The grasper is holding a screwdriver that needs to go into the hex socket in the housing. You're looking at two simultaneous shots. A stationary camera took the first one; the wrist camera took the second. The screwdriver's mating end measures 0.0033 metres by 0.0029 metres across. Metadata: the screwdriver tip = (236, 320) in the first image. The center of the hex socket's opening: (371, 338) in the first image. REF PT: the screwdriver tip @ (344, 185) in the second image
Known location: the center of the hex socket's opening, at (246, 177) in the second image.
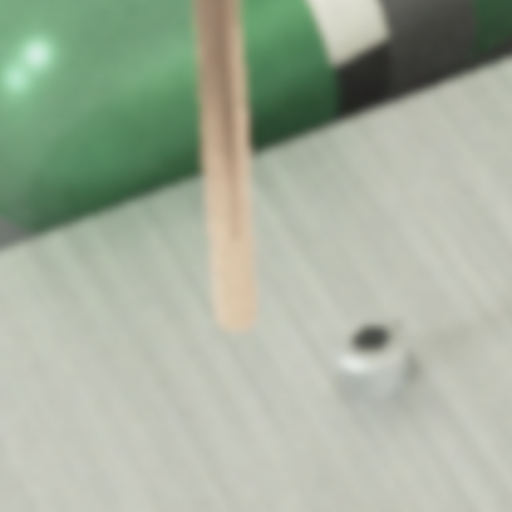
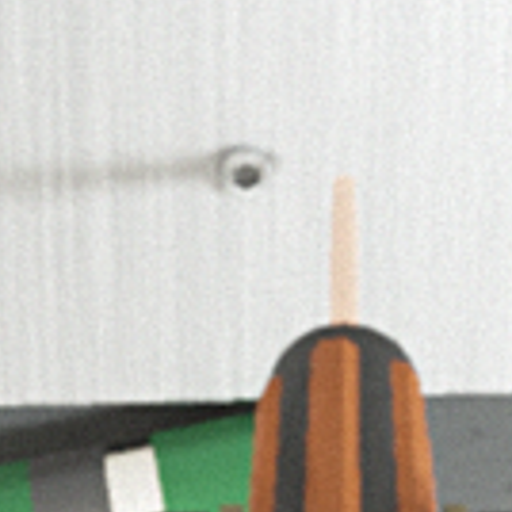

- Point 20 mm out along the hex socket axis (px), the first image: (340, 165)
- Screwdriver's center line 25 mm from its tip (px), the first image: (221, 76)
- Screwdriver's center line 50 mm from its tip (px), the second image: (344, 317)
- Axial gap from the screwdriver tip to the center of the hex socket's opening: 9 mm
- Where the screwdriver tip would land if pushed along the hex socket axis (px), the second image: (335, 165)
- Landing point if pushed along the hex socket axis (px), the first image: (254, 399)

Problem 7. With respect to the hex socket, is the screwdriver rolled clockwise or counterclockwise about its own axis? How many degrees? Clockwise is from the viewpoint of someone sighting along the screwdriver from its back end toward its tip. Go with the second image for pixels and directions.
Unclear from this view: somewhere between 29° clockwise and 7° counterclockwise. A closer look or another angle would help.

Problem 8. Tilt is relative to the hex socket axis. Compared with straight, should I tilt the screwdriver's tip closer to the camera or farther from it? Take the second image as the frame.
Closer to the camera.

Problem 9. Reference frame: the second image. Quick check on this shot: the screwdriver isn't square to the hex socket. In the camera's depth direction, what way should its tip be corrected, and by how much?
Toward the camera, 2°

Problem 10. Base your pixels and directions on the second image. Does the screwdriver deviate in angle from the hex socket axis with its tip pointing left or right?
Right

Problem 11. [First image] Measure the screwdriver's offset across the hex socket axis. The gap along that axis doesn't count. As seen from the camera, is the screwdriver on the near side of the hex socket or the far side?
near

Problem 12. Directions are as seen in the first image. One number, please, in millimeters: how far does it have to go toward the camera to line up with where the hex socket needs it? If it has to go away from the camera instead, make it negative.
-4 mm
